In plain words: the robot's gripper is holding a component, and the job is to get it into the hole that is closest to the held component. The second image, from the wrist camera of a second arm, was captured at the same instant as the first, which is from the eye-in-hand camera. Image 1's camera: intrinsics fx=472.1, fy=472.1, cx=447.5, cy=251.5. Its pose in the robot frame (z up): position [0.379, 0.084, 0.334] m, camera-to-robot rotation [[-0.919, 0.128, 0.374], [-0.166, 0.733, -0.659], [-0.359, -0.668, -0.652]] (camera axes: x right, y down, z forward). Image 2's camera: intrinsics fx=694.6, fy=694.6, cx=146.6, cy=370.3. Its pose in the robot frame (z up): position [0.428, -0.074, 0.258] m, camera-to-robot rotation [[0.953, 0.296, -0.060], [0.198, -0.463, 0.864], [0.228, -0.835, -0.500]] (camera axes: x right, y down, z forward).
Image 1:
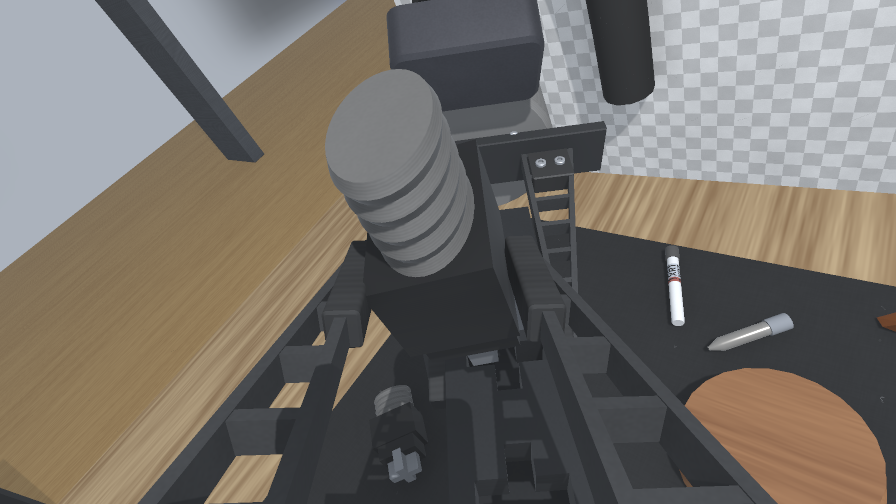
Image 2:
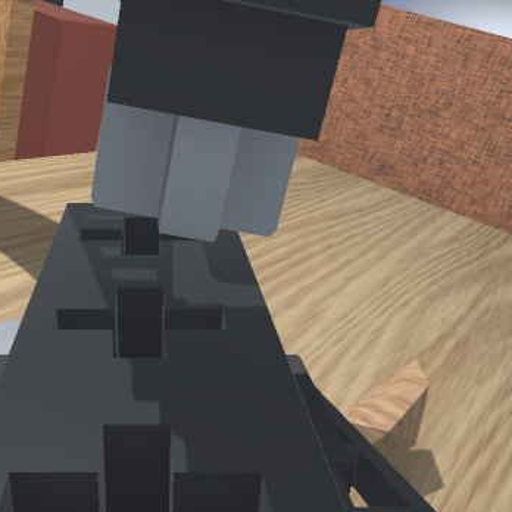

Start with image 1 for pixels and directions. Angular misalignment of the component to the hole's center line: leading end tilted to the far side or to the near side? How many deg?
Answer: far side, 4 degrees
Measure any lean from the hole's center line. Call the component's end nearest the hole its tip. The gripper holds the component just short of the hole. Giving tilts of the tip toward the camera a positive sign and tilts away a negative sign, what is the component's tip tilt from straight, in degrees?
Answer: -4°
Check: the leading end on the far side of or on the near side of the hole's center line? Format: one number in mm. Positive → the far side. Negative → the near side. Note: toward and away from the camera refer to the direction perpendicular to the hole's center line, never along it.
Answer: 0
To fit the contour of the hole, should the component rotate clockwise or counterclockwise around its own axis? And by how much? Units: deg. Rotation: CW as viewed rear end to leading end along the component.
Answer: 0 degrees
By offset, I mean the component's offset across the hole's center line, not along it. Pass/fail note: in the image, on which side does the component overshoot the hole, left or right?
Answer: Left
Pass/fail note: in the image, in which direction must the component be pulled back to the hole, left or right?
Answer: Right
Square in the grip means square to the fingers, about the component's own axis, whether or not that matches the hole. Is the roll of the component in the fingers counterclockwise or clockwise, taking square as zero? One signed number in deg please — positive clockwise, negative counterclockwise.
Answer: -1
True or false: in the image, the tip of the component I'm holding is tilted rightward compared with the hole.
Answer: True
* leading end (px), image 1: [483, 327]
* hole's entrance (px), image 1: [505, 352]
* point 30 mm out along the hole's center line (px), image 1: [499, 290]
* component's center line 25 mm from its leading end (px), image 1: [457, 275]
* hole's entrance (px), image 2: [139, 318]
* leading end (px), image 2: [181, 216]
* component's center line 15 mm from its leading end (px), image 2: [206, 90]
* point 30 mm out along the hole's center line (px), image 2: [137, 81]
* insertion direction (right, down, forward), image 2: [0.00, 0.88, 0.47]
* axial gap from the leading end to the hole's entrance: 14 mm
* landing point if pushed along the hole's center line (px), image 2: [179, 319]
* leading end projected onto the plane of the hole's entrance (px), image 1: [486, 354]
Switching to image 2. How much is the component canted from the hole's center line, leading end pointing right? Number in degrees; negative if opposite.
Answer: -10
